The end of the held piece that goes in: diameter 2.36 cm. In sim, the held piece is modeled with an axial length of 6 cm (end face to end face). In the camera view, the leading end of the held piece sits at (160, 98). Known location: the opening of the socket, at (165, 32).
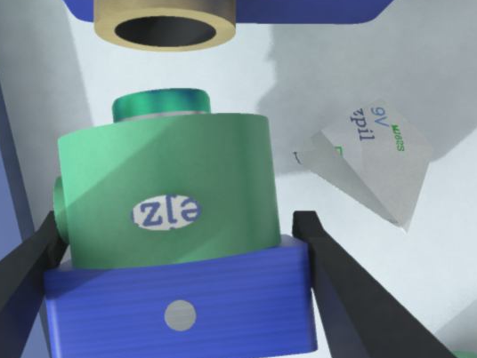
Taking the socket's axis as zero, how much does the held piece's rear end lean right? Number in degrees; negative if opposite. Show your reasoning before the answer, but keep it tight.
Tip at (160, 98)
50 mm back along its center line: (183, 304)
If it were straight, that would be at (160, 306)
The difference has a component of 22.9 px right
At about 4.16 px/mm, that's 22.9 / 4.16 = 5.5 mm
Its rear end leans asin(5.5 / 50) = 6° that way, so its tip points left
=> +6
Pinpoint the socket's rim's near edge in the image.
(165, 15)
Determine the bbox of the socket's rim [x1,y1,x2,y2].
[114, 15, 216, 47]
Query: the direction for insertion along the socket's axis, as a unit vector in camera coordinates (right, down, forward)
[0.00, -1.00, 0.00]
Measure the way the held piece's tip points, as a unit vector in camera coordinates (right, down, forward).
[-0.11, -0.99, -0.02]
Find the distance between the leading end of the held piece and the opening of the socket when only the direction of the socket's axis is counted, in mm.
15.3
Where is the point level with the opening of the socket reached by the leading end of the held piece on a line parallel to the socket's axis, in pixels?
(160, 34)
